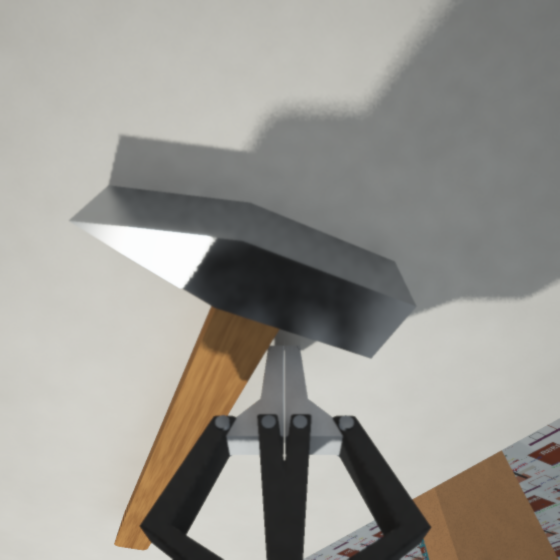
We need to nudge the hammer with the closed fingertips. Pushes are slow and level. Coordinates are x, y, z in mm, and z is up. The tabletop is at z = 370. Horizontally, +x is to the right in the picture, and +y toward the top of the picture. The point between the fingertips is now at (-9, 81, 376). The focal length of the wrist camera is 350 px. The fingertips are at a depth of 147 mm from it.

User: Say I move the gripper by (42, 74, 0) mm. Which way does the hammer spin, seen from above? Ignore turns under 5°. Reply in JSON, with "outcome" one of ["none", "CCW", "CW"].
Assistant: {"outcome": "CCW"}
